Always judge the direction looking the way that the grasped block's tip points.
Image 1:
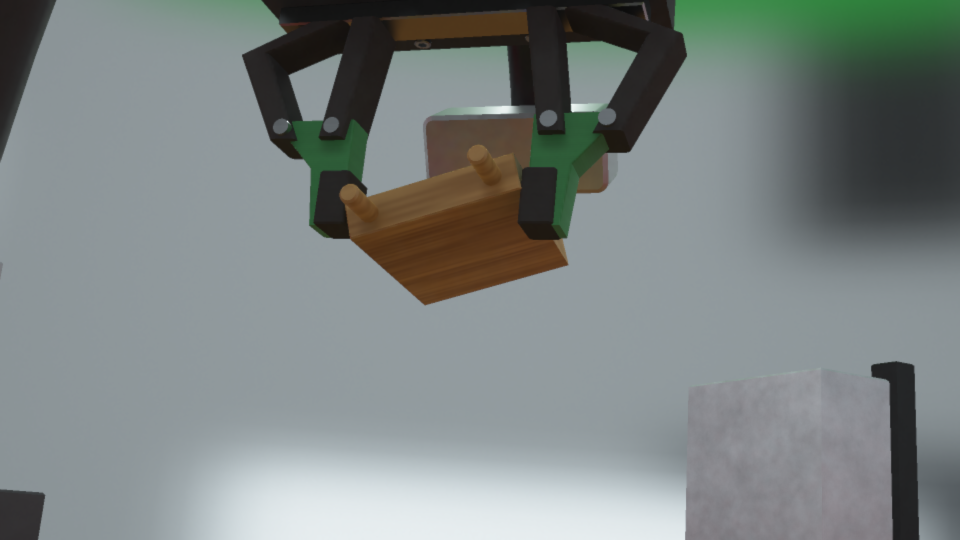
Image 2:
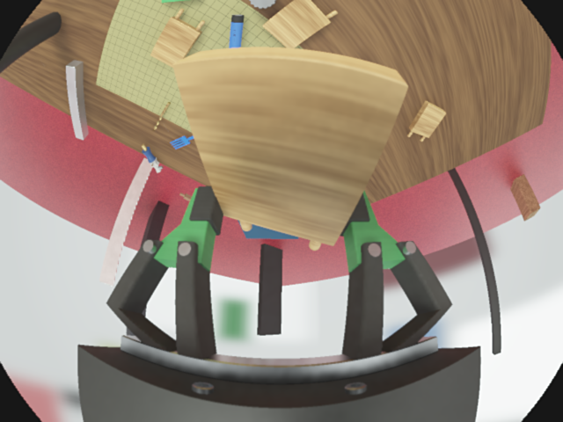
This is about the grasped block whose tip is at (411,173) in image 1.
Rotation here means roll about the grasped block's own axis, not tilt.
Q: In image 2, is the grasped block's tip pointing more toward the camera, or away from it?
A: Away
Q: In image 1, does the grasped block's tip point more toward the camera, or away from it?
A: Toward
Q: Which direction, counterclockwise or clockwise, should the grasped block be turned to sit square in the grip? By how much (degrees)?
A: Counterclockwise, 17 degrees
